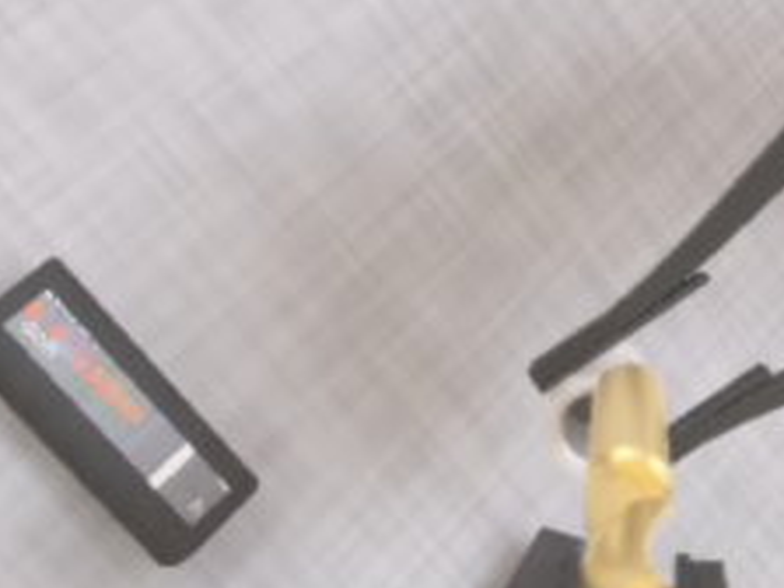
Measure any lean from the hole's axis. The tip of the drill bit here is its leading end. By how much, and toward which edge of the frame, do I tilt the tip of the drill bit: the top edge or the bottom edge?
3° toward the bottom edge
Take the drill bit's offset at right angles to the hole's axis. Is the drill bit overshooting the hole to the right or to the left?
right
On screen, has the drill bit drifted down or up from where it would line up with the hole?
Up
